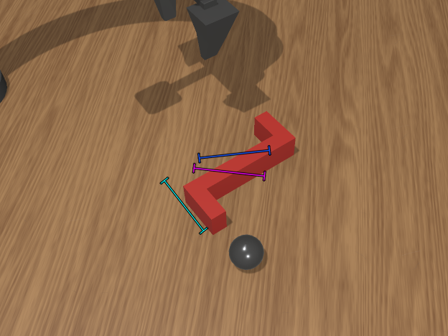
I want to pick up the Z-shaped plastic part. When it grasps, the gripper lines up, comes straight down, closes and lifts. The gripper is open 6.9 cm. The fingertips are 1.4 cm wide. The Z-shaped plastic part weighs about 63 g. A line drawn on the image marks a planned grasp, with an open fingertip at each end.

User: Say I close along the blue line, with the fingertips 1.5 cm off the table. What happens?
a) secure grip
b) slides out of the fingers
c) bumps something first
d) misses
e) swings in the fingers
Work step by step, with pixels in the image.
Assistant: Open fingertips: [199, 158] and [269, 150]
Way in: a finger hits the Z-shaped plastic part at [268, 139].
Answer: c
